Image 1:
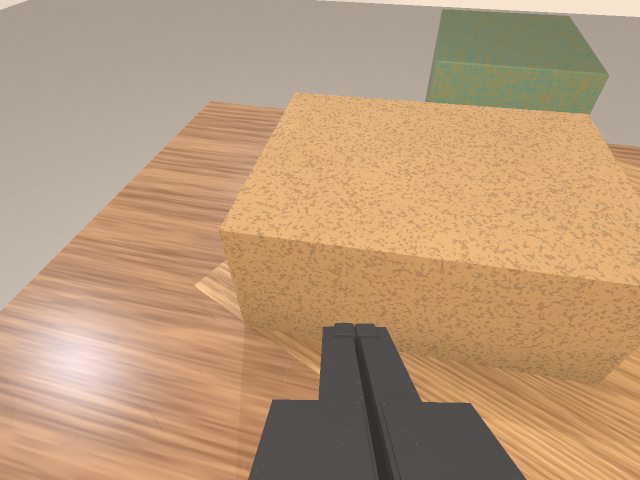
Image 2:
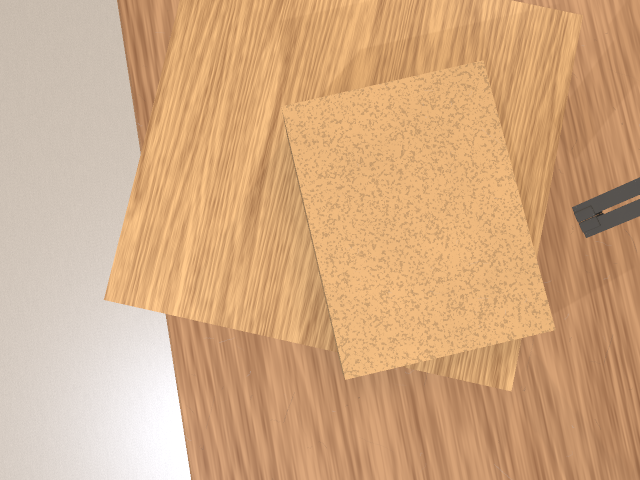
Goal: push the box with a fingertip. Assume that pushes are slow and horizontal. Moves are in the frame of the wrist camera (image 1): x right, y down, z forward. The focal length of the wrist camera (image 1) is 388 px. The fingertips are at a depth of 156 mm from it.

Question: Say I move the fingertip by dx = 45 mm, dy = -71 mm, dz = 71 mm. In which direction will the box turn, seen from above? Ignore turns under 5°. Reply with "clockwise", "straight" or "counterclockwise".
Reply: straight

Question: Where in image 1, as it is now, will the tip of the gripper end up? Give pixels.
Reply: (420, 190)

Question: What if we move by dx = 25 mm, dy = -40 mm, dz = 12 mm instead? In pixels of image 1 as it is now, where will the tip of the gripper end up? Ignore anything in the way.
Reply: (408, 245)

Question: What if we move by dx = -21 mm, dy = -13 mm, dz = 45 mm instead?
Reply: (305, 296)

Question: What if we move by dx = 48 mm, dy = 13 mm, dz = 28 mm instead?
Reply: (449, 356)

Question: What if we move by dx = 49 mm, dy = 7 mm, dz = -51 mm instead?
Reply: (552, 423)

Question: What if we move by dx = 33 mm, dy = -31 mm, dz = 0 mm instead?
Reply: (435, 268)

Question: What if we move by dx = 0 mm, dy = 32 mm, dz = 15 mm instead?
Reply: (351, 409)

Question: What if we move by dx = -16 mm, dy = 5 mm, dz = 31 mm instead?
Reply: (314, 338)

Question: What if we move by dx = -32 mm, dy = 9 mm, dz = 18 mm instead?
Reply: (279, 354)
